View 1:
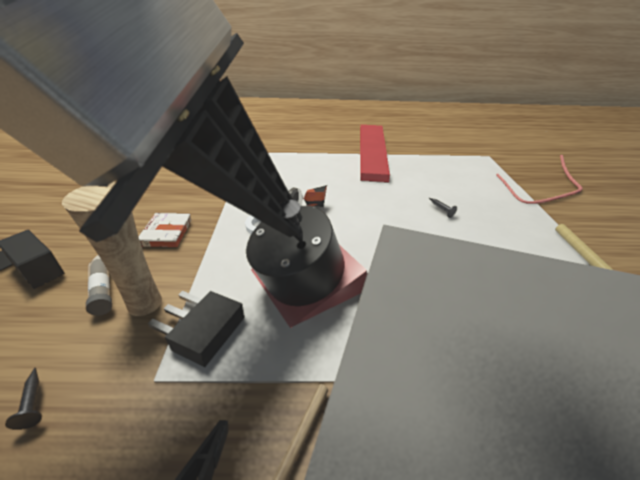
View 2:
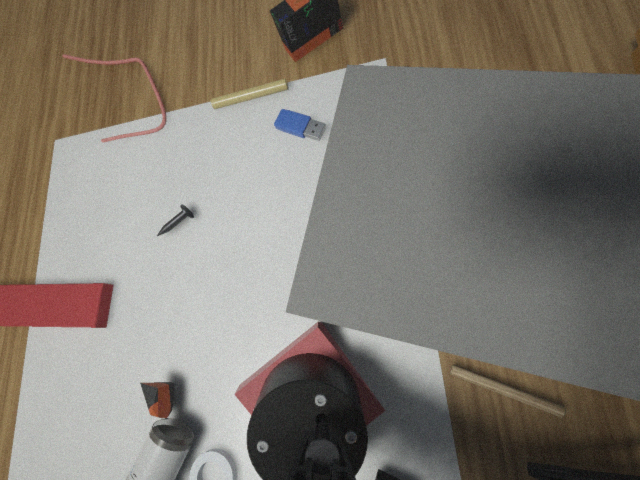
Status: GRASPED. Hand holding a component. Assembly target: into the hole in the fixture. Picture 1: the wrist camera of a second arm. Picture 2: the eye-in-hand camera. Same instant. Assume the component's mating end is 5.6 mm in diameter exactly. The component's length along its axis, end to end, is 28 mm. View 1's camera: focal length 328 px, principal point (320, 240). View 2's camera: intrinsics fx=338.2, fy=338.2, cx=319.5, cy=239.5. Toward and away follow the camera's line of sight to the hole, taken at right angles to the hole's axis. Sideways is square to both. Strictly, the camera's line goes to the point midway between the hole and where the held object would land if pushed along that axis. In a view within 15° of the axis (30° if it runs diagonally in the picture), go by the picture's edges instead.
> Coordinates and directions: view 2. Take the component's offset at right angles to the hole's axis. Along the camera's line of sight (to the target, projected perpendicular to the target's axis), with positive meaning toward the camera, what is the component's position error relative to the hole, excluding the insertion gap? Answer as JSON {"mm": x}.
{"mm": 0.7}
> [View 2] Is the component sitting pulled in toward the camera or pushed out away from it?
Pulled in toward the camera, 0.7 mm.
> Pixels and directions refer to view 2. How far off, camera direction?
0.7 mm too close to the camera.
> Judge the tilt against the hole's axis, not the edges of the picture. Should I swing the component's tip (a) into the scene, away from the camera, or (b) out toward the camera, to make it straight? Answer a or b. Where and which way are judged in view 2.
b
